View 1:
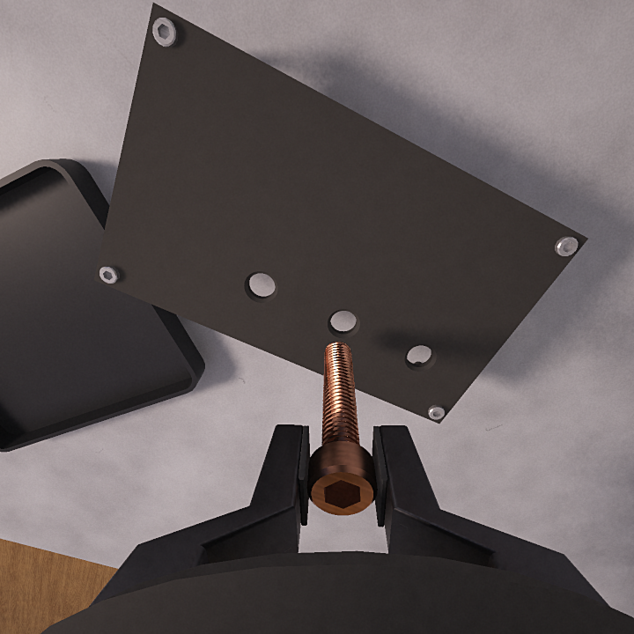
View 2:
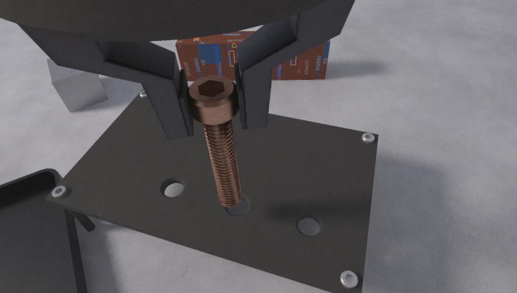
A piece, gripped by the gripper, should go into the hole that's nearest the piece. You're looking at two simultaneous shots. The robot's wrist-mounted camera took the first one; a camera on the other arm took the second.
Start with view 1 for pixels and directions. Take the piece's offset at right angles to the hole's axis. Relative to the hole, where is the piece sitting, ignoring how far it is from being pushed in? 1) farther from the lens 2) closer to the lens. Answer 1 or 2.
1

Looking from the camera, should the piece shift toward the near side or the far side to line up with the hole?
Near side

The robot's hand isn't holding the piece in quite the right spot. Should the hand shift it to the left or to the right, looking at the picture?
It should shift it to the right.

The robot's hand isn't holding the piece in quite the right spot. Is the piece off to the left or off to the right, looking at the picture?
It's off to the left.
